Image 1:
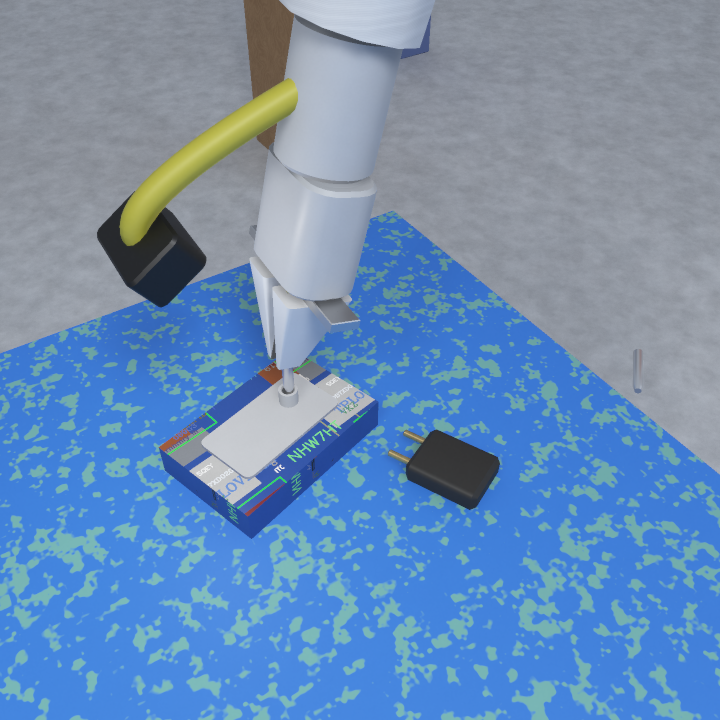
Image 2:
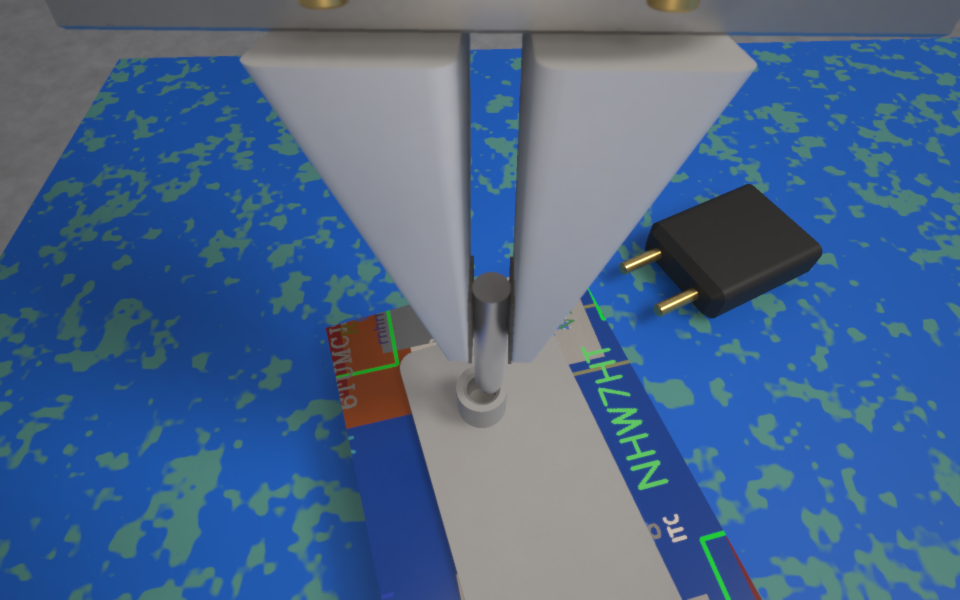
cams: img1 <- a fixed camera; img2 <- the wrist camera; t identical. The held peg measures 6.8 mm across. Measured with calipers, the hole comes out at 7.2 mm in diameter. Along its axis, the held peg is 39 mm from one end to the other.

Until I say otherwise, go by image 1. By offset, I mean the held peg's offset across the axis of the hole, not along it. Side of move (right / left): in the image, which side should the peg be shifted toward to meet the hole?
Left

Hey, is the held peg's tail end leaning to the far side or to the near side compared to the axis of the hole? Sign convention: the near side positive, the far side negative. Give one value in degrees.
0

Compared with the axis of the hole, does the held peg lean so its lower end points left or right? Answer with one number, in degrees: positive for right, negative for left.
0

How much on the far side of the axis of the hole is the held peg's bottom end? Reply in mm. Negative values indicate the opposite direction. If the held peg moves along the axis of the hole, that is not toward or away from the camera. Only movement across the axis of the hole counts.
-2

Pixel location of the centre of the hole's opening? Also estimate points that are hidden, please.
x=287, y=389

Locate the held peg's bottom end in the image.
x=289, y=389

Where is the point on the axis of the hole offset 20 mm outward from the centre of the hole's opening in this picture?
x=285, y=365

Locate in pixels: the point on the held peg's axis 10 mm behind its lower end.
x=288, y=377

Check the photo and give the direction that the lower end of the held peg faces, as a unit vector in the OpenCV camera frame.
[0.00, 0.72, 0.69]

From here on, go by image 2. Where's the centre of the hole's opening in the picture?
x=481, y=387

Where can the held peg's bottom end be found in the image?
x=489, y=384

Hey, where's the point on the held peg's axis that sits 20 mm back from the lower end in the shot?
x=490, y=342

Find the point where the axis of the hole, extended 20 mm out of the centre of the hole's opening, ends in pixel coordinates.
x=481, y=345

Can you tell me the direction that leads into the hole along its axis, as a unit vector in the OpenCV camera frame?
[0.01, 0.57, 0.82]

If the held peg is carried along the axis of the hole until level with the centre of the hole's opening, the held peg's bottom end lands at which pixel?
x=489, y=387

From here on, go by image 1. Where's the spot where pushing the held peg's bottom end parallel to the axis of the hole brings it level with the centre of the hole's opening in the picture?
x=289, y=391
